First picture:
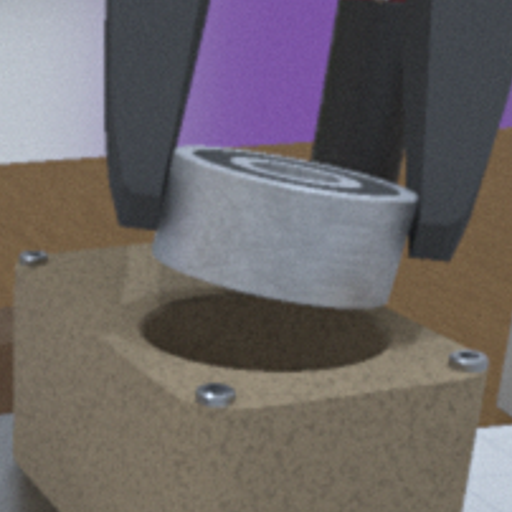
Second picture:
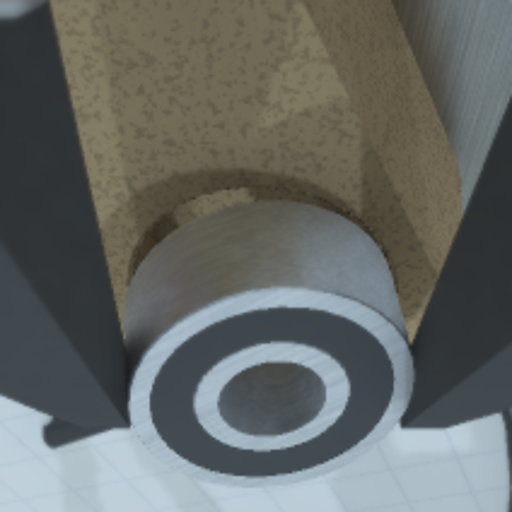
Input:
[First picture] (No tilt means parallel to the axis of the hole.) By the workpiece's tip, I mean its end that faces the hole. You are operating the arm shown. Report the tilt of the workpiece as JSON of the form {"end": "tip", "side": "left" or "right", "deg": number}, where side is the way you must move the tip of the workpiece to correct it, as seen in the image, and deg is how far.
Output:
{"end": "tip", "side": "right", "deg": 9}

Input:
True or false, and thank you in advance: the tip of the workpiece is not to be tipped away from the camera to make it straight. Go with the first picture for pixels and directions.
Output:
False

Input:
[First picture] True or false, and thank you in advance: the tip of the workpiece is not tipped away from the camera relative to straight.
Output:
True

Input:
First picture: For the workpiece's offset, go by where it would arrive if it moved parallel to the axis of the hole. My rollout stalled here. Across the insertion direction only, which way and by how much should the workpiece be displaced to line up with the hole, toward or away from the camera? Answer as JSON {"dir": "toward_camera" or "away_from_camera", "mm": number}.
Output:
{"dir": "toward_camera", "mm": 5}

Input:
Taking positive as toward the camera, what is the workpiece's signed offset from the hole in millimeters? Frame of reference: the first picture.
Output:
-5 mm
